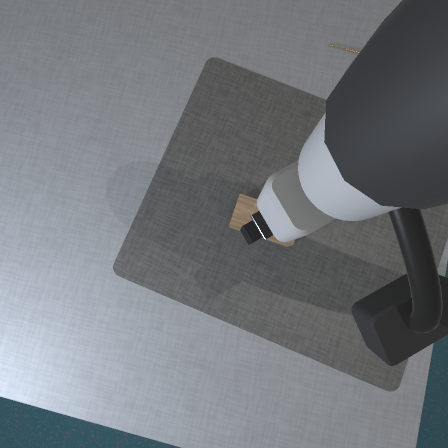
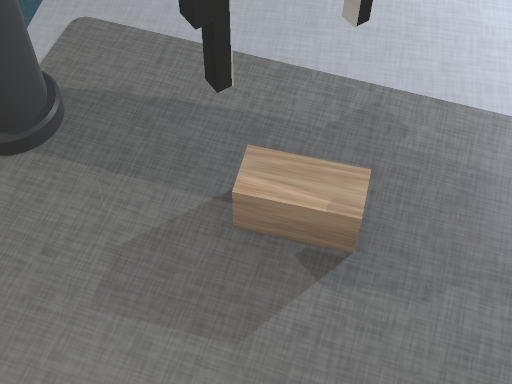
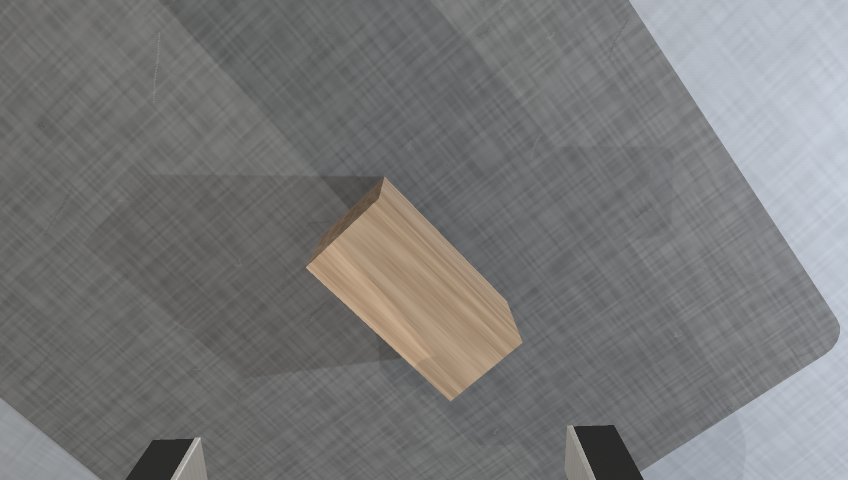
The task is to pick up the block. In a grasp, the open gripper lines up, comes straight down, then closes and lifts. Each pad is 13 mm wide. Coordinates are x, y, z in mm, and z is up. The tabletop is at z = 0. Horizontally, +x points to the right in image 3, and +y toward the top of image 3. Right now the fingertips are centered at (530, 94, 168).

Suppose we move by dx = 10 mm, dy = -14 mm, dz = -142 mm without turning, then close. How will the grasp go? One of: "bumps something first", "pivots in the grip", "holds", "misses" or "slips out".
holds

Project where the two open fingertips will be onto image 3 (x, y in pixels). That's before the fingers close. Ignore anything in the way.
(331, 288) and (510, 282)

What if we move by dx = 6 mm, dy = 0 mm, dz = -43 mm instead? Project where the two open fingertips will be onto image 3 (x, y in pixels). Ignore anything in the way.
(271, 366) and (548, 357)

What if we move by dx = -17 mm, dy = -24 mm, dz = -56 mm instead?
(221, 410) and (473, 402)

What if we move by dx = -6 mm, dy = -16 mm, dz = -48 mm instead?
(243, 403) and (507, 394)

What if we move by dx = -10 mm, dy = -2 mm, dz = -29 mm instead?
(207, 399) and (507, 389)

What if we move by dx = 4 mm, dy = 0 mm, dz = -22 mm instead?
(247, 407) and (561, 397)

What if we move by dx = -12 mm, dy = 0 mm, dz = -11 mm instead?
(174, 430) and (510, 420)
